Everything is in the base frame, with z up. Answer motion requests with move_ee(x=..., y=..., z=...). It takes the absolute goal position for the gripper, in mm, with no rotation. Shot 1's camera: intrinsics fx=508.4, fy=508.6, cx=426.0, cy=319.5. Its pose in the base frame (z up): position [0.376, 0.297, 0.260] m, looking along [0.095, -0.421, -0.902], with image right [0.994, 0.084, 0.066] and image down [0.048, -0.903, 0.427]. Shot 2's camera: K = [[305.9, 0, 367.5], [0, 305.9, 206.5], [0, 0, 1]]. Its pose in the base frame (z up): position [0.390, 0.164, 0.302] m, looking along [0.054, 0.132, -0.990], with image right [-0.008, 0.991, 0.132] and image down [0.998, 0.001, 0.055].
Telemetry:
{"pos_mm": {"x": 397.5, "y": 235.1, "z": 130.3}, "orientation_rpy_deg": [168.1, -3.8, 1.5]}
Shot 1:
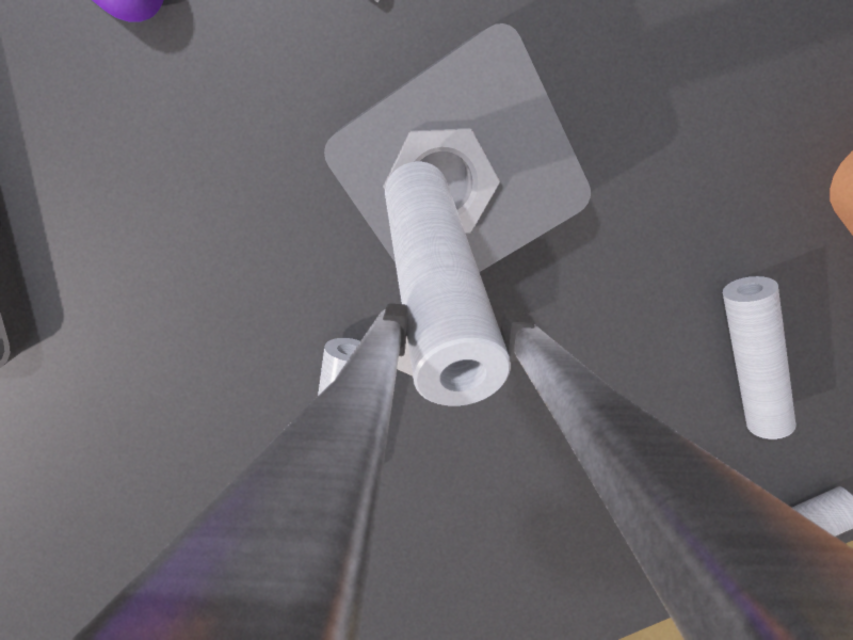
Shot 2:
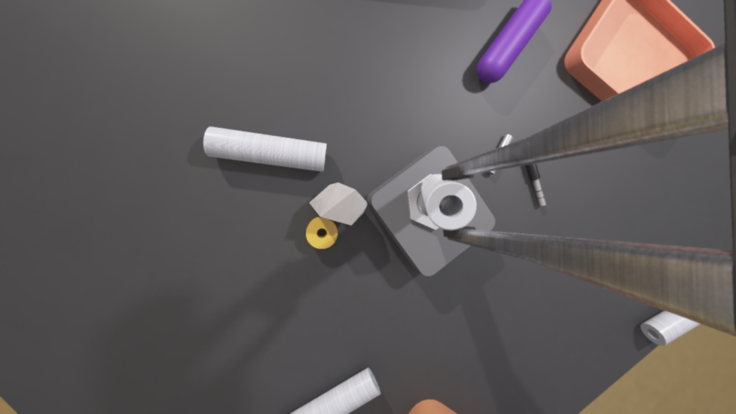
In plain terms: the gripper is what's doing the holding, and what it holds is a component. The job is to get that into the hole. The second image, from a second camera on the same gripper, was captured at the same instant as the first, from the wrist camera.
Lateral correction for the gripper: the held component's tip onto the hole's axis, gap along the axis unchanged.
move_ee(x=409.1, y=236.6, z=130.3)
